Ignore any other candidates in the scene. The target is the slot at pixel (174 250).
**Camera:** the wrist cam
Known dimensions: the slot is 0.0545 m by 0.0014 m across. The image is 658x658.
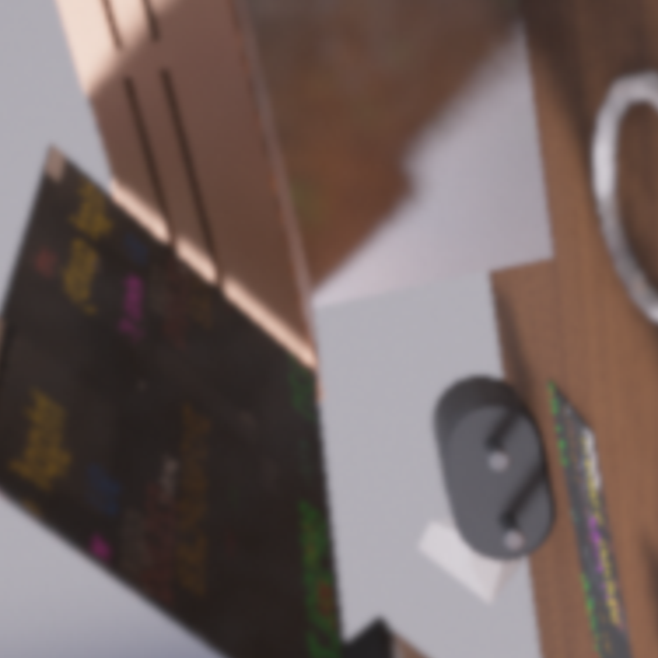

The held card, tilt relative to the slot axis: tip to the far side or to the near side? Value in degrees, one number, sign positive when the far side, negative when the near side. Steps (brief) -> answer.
If it were straight, the held card would be seen about 24° from end-on
It's seen about 24° from end-on
Its tail end leans 24 - 24 = 0°
Answer: 0
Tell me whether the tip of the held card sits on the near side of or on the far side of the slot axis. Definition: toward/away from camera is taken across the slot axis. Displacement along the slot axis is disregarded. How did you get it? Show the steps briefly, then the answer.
Tip at (188, 263), slot at (174, 250)
Gap along the axis ≈ 1.7 mm
Pushed straight in, it lands at (189, 258)
Its miss has a component of 7.1 px to the far side
Scale that way ≈ 6.07 px/mm
Offset = 7.1 / 6.07 = 1.2 mm
Answer: far side
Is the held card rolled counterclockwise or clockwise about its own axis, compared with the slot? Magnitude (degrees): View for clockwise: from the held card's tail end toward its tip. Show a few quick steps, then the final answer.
Across its tip, its midline runs from (57, 150) to (308, 366)
Matched to the slot, that would run from (144, 101) to (227, 406)
So it's rolled about 33° counterclockwise
Answer: counterclockwise, 33°
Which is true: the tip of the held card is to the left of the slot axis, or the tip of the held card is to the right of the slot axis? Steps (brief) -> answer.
Tip at (188, 263), slot at (174, 250)
Gap along the axis ≈ 1.7 mm
Pushed straight in, it lands at (189, 258)
Its miss has a component of 14.9 px right
Scale that way ≈ 6.61 px/mm
Offset = 14.9 / 6.61 = 2.3 mm
Answer: right
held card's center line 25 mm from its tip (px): (184, 339)
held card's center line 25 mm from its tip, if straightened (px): (184, 339)
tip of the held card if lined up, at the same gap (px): (174, 254)
